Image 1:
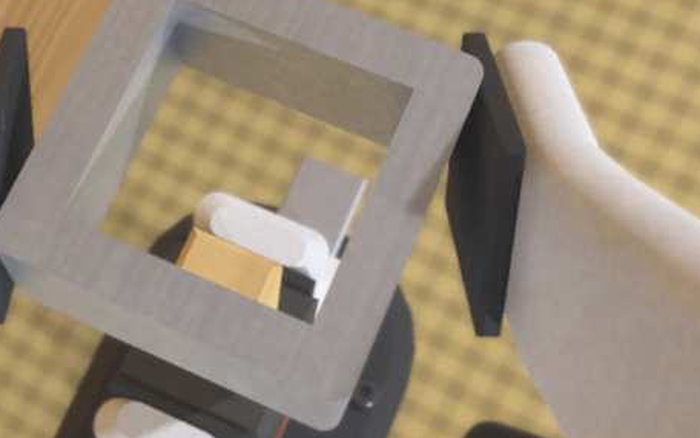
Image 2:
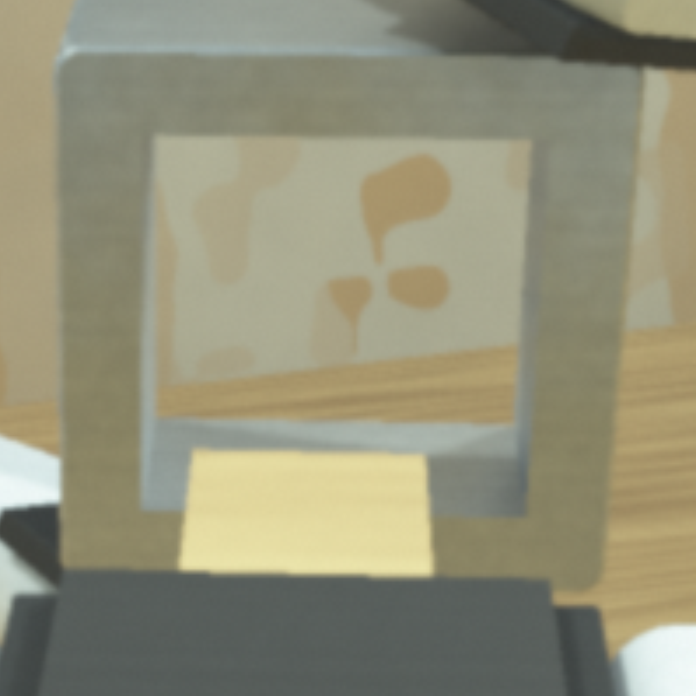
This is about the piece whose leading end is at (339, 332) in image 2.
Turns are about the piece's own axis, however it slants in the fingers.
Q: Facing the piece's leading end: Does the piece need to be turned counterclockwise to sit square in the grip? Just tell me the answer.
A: No

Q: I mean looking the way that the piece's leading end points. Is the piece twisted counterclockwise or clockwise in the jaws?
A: Clockwise

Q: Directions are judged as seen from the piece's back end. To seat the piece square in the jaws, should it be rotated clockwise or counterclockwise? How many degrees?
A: 23 degrees counterclockwise

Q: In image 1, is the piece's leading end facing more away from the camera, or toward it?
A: Away

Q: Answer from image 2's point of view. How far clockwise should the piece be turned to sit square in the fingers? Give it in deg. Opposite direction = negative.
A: 23
